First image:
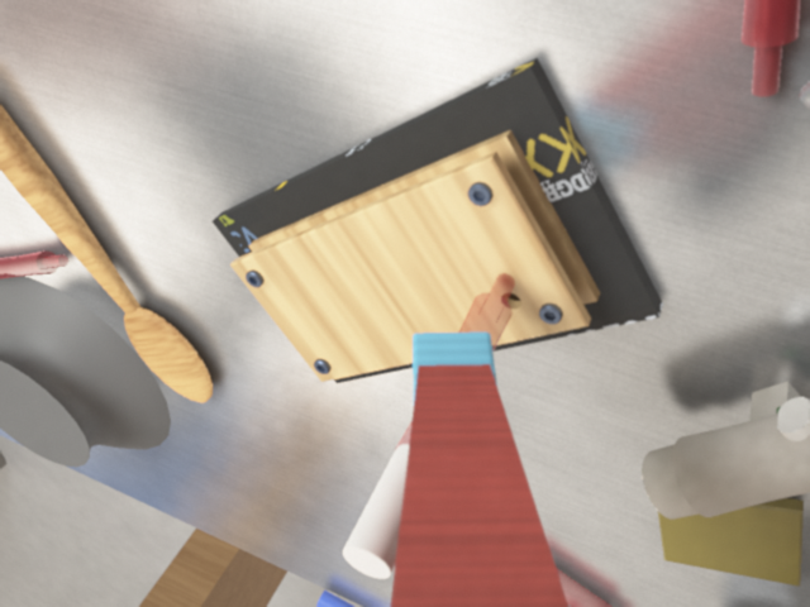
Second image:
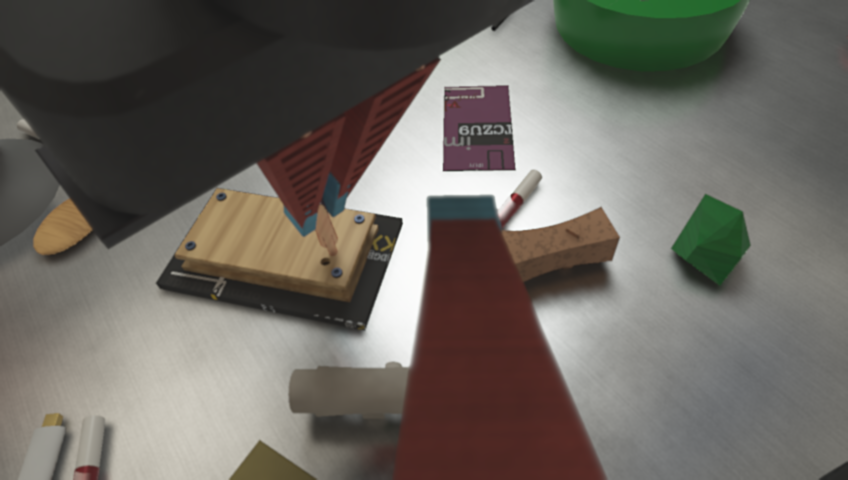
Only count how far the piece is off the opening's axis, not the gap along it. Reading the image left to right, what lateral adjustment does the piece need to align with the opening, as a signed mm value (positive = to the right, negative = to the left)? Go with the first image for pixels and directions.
+2.8 mm
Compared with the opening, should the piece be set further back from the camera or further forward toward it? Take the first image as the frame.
Further back
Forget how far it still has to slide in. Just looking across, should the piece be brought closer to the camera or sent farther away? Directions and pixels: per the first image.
farther away
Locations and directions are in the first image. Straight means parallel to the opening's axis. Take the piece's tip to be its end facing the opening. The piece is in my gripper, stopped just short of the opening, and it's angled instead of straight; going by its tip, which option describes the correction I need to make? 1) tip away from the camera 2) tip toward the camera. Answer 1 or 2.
1
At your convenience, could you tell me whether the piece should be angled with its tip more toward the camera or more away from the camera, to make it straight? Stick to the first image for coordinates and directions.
Away
